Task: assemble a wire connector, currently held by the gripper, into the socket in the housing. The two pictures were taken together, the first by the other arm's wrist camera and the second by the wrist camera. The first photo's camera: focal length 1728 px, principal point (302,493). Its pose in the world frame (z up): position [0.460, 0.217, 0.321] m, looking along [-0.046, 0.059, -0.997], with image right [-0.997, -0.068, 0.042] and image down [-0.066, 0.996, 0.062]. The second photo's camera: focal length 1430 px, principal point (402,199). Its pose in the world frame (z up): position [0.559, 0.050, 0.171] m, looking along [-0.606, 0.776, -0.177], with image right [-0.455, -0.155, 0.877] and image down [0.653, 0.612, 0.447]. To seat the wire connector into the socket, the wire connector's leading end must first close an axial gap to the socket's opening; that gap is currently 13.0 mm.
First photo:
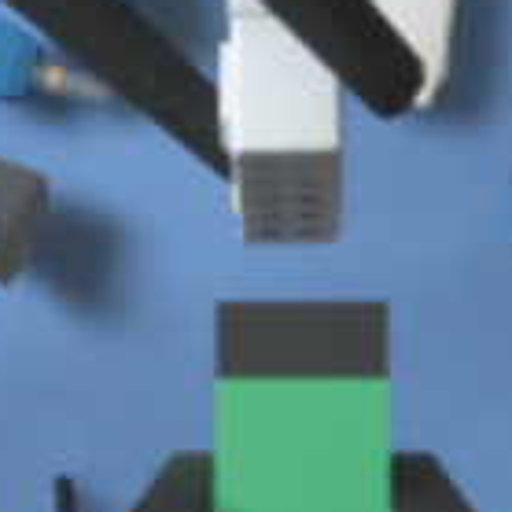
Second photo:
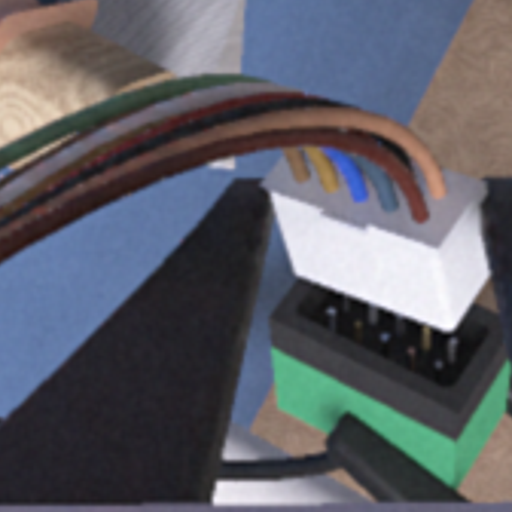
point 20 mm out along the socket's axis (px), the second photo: (393,230)
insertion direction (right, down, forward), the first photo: [0.00, 1.00, -0.07]
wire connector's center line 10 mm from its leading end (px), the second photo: (378,219)
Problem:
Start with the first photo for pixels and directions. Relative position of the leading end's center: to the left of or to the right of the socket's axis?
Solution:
left
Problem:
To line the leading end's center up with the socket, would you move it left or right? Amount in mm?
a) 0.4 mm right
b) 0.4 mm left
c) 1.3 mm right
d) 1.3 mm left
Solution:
c
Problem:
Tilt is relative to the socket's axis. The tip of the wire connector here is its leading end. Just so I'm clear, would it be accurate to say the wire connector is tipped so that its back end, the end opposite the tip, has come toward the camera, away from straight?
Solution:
No
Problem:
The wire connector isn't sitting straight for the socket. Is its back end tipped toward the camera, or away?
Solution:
Away
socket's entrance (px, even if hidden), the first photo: (302,326)
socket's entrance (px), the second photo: (392,319)
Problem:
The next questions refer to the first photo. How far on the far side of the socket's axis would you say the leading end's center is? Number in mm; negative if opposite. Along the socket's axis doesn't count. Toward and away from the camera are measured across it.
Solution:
-0.5
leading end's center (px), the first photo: (289,200)
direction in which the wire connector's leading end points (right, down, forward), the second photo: [0.15, 0.68, 0.72]
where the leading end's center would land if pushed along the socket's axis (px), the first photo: (289,325)
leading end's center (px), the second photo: (391,271)
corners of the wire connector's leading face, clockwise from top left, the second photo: (335,215), (493,270), (451,333), (291,273)
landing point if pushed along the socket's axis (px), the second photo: (390,328)
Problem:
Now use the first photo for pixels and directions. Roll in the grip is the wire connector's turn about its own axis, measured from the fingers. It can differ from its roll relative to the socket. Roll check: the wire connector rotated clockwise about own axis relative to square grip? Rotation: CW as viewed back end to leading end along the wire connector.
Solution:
yes
